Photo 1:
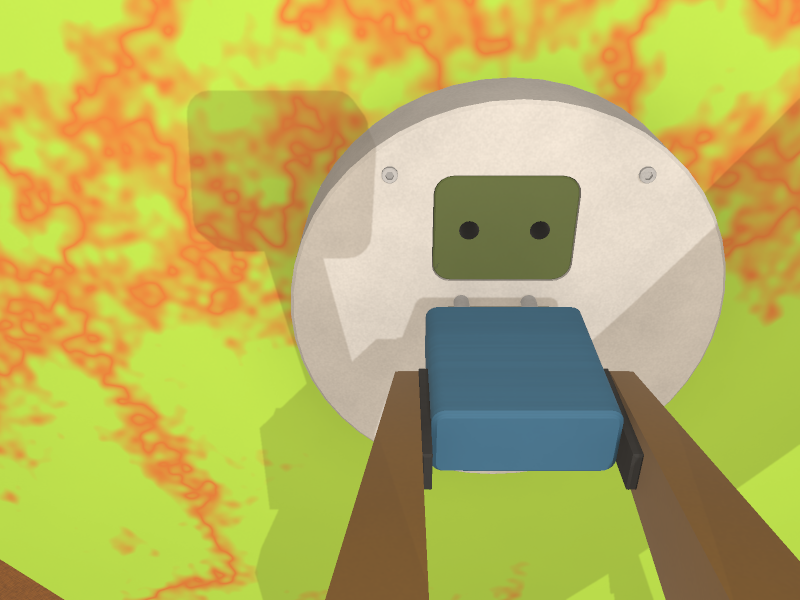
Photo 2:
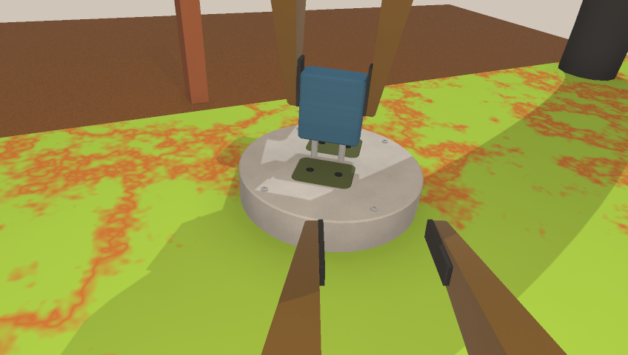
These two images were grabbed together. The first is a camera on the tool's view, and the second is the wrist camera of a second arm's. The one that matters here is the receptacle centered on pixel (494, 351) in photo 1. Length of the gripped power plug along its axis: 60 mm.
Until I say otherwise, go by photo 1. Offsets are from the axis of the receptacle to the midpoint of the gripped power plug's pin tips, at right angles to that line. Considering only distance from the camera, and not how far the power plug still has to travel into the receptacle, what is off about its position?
It is too close to the camera
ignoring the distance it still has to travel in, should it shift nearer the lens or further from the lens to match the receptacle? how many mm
further from the lens, 17.3 mm
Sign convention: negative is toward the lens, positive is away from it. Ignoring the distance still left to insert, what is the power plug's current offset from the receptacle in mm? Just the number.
-17.3
